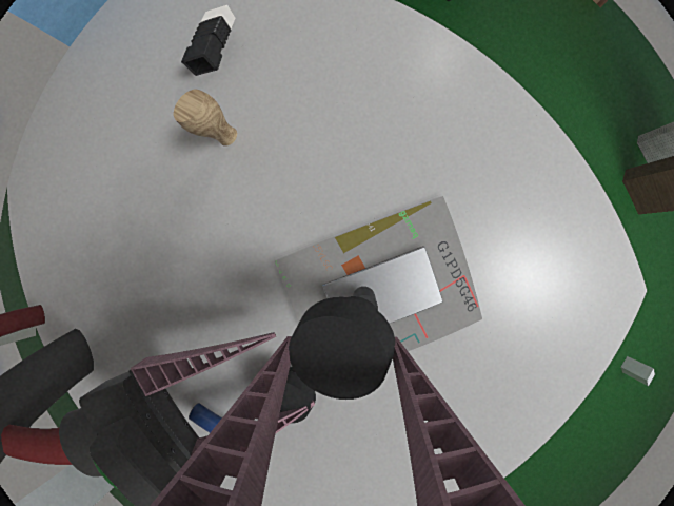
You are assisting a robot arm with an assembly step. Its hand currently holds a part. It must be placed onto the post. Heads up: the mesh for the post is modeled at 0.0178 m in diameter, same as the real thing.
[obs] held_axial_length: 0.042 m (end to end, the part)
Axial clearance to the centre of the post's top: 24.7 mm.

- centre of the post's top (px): [364, 308]
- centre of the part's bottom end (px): [355, 319]
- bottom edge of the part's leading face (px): [355, 341]
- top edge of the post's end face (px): [364, 295]
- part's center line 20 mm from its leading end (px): [347, 337]
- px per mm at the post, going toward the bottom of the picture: 1.5
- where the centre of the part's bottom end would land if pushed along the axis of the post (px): [356, 308]
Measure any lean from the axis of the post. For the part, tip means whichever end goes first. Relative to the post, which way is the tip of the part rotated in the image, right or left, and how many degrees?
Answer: Right, 9 degrees
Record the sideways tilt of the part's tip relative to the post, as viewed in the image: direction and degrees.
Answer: Right, 9°
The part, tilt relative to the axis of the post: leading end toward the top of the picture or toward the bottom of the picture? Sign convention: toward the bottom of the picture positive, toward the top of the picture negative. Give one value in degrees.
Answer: -9
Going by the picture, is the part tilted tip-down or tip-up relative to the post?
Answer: tip-up
